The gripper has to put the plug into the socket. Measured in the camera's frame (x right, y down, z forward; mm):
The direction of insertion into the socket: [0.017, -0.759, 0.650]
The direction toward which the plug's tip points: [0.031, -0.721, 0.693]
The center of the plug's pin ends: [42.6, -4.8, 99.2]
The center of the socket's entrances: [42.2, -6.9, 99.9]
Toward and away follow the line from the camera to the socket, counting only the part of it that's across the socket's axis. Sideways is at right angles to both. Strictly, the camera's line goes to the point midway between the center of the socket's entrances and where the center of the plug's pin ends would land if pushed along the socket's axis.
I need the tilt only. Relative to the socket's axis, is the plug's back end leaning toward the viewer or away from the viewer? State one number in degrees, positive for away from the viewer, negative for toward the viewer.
-3
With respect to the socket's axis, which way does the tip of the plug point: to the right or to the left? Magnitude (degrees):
Left, 1 deg
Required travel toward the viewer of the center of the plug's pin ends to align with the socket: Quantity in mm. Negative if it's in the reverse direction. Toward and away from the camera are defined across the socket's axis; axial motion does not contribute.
0.9
